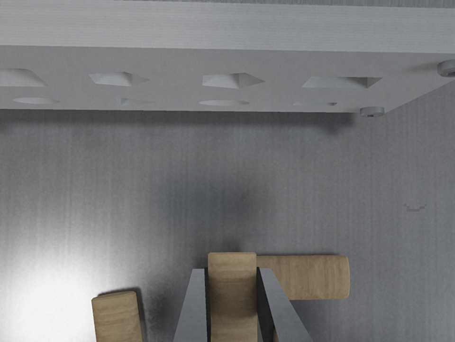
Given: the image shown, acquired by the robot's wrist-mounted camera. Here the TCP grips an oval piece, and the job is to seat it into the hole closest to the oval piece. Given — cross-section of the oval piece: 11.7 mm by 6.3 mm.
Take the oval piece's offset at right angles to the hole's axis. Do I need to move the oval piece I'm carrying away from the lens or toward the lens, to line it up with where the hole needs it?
I need to move it toward the lens.

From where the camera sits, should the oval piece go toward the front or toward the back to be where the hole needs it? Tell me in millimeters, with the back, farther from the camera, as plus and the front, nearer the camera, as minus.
-7.1 mm

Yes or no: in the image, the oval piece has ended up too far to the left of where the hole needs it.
No

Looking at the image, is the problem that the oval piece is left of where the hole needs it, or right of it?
It's right of it.

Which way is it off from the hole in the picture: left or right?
Right

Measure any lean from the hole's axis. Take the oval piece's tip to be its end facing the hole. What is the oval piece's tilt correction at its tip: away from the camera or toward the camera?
The tip needs 5° toward the camera.
